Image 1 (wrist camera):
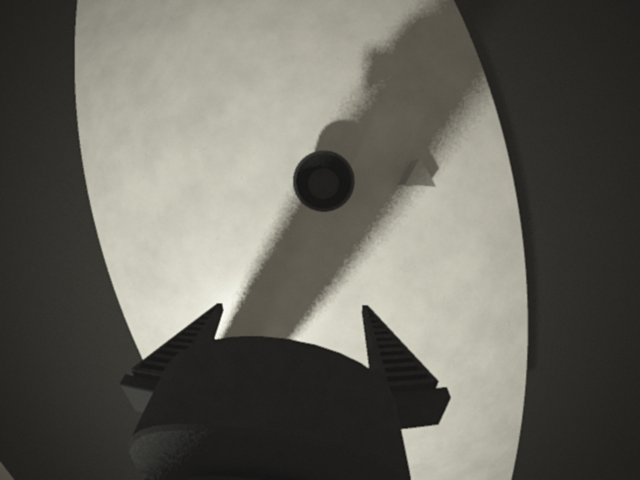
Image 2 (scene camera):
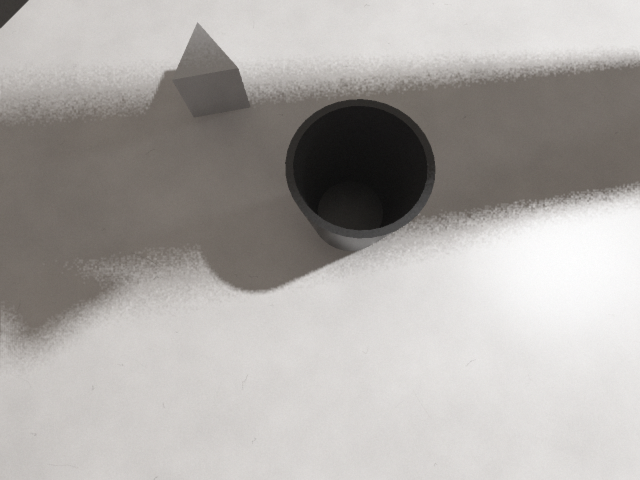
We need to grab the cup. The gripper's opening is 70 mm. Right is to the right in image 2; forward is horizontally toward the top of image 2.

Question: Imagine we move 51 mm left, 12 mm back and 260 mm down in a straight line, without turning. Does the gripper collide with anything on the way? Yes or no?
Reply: Yes
